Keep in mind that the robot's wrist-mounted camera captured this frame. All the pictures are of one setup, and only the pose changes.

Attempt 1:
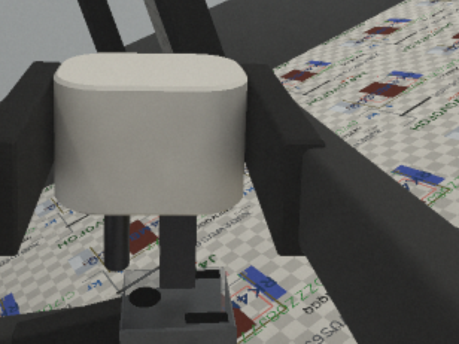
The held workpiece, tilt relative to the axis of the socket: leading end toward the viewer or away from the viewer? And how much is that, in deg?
0°
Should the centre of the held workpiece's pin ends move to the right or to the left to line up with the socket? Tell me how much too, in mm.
right, 5.1 mm
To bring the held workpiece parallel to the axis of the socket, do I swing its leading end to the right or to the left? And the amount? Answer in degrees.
right, 2°

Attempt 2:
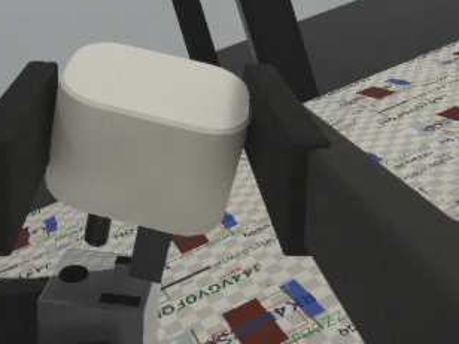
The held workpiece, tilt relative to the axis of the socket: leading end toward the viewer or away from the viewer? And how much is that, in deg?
away, 14°
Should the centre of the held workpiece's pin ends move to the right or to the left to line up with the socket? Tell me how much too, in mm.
left, 4.4 mm
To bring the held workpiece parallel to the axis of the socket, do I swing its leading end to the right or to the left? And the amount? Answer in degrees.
right, 9°

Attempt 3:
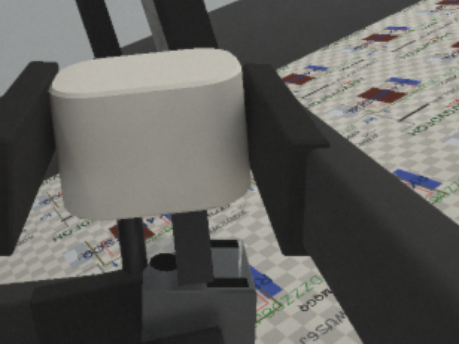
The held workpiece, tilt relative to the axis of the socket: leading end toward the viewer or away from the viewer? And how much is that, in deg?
away, 1°
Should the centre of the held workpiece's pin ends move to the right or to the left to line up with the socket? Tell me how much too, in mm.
right, 5.6 mm
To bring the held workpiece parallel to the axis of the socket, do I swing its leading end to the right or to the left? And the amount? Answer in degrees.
left, 7°

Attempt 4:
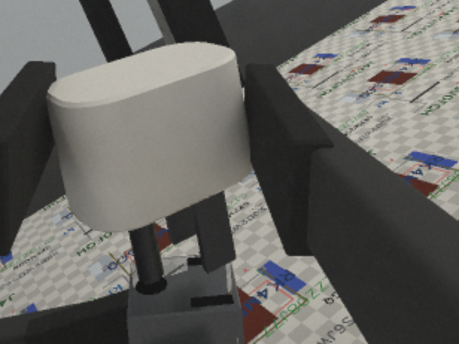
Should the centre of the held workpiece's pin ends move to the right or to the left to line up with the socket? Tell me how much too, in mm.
right, 0.2 mm
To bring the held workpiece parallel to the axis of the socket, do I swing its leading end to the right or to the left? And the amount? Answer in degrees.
left, 6°

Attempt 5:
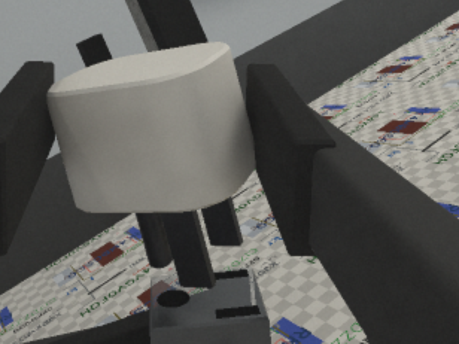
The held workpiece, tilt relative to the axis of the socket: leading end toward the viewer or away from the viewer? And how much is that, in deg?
away, 2°
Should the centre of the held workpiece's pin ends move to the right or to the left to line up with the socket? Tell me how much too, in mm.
right, 2.4 mm
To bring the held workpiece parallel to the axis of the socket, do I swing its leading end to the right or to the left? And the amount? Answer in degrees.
left, 10°

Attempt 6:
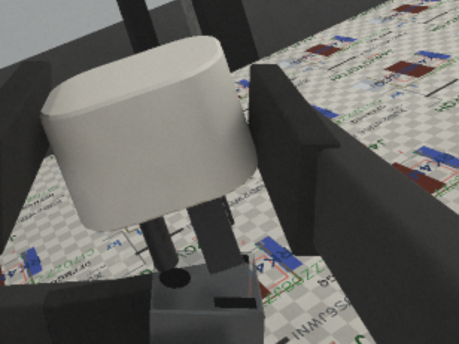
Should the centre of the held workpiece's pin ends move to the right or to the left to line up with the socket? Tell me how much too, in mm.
right, 1.7 mm
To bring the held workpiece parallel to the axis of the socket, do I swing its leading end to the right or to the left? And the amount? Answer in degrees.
left, 20°

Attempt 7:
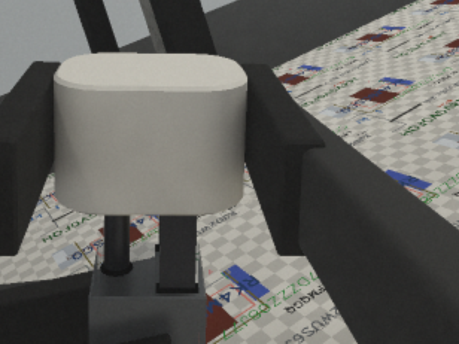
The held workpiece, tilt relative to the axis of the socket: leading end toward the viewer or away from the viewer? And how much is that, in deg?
0°
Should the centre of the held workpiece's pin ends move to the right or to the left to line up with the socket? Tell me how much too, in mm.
0.0 mm
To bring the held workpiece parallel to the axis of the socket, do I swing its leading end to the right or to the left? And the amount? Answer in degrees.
0°

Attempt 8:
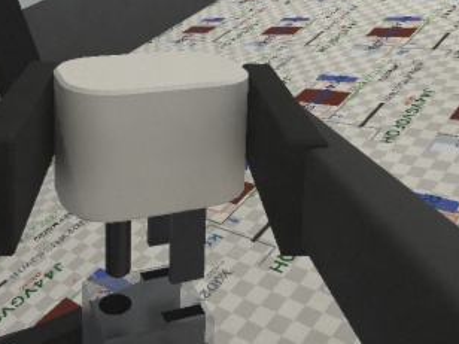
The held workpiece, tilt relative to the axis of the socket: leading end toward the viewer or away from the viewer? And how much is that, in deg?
0°
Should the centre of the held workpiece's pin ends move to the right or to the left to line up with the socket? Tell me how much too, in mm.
left, 0.5 mm
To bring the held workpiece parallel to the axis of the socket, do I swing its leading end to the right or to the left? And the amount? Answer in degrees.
0°
